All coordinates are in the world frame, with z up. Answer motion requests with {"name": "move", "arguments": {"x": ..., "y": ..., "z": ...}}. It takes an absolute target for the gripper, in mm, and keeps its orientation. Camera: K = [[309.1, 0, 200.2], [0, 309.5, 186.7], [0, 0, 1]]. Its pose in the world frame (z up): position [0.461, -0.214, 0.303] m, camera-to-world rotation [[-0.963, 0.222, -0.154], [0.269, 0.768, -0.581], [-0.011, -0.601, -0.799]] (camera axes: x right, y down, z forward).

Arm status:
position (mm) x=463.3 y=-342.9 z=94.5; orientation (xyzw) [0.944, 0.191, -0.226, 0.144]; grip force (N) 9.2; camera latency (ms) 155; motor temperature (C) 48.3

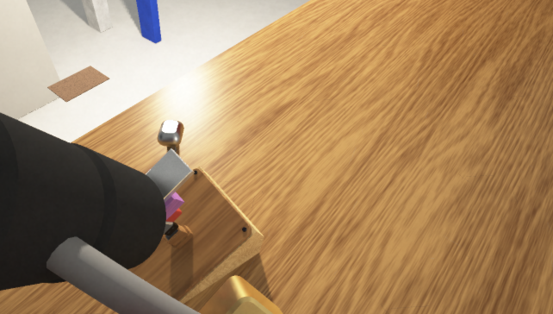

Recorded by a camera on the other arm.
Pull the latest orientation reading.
[0.944, 0.191, -0.226, 0.144]
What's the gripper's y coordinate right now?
-342.9 mm
